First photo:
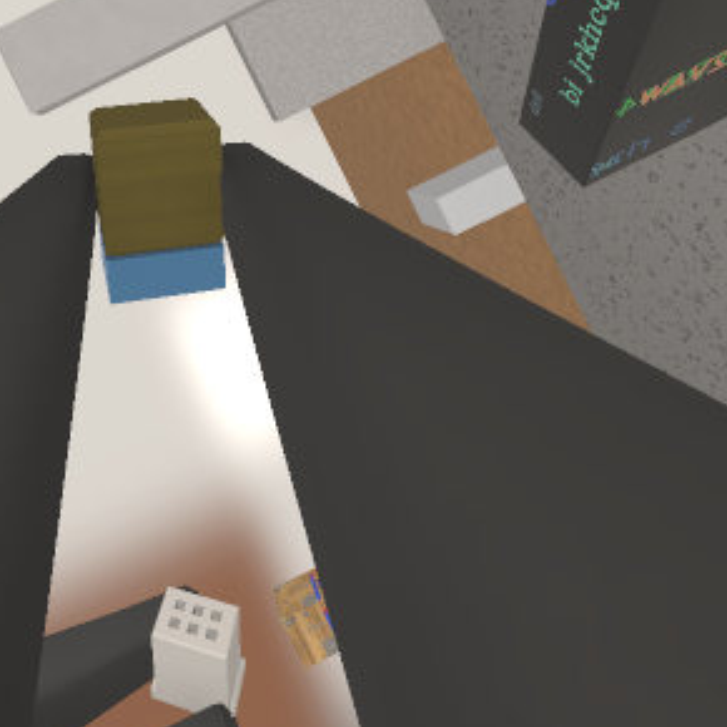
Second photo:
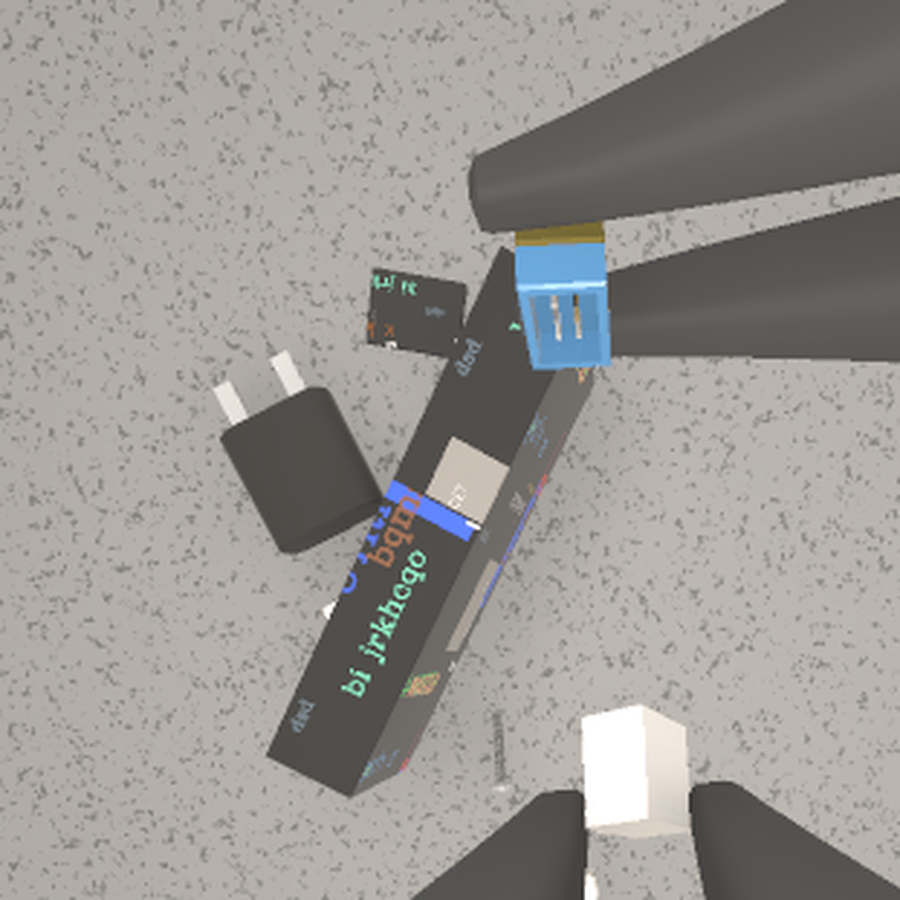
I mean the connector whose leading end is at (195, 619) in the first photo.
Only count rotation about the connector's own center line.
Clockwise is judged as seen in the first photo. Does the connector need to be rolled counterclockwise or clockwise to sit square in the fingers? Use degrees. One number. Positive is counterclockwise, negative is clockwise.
28
